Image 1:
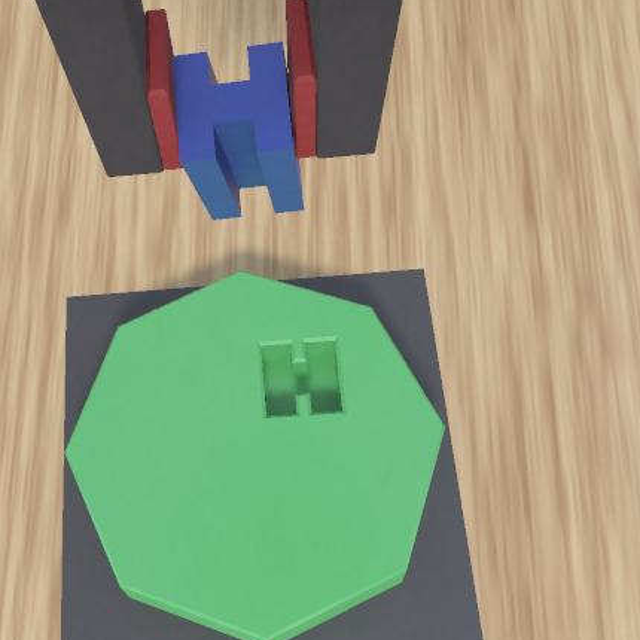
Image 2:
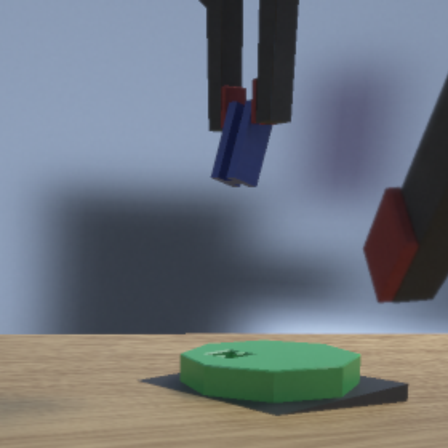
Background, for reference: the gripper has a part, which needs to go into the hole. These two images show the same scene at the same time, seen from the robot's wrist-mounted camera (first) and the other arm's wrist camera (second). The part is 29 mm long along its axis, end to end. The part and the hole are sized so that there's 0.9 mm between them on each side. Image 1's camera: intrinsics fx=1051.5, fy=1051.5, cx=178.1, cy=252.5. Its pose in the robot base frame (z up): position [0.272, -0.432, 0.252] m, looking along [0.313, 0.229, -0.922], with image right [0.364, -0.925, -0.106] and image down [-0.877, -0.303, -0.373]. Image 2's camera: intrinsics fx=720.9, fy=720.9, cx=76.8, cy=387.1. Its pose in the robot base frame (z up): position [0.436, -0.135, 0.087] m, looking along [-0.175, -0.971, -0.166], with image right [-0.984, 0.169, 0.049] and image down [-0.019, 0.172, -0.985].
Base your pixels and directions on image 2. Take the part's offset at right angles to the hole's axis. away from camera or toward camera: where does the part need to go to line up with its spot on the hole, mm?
away from camera, 7.4 mm
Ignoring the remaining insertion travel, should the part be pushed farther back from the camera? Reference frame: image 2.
Yes.
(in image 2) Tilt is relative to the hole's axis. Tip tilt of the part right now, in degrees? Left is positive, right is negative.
+13.6°
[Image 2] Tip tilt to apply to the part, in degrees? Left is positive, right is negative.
-13.6°
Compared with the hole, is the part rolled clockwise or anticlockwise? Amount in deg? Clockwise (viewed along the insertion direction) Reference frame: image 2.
0.0 degrees
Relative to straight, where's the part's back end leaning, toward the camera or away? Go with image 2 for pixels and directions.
It's leaning away from the camera.
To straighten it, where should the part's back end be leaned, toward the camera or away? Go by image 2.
It should be leaned toward the camera.
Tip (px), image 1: x=254, y=171
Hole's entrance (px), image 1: x=300, y=376
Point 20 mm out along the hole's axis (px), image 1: x=300, y=335
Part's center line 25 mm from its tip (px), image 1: x=234, y=112
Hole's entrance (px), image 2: x=229, y=353
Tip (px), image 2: x=233, y=182
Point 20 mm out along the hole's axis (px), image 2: x=230, y=305
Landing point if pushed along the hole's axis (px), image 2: x=230, y=357
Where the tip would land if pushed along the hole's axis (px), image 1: x=270, y=354
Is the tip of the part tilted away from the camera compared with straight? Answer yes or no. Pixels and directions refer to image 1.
yes
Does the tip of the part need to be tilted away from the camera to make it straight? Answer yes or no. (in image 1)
no
